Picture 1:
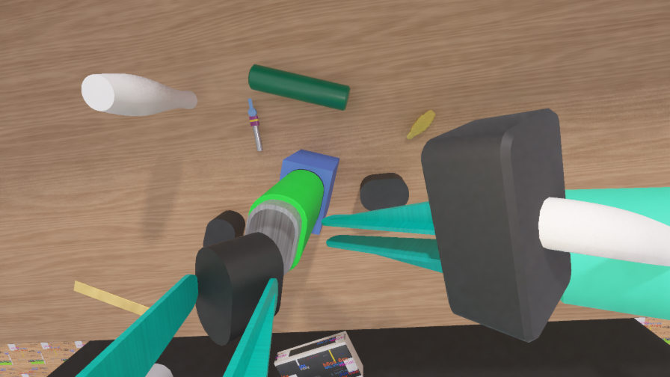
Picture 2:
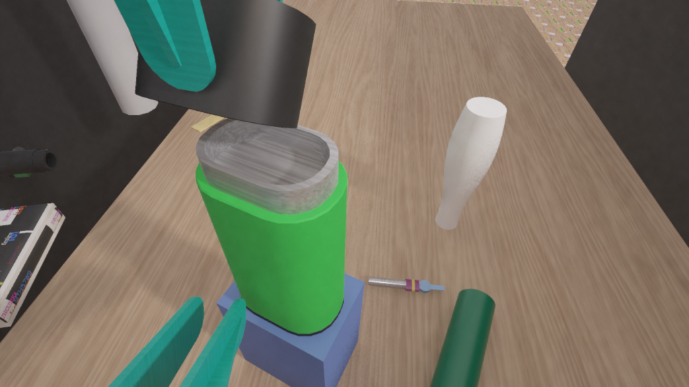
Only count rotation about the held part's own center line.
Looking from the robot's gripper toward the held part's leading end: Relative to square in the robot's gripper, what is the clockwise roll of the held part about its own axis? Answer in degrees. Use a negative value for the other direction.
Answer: 8
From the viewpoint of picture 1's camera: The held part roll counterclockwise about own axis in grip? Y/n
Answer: no
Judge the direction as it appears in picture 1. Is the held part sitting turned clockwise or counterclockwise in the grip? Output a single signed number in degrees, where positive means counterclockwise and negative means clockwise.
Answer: -8
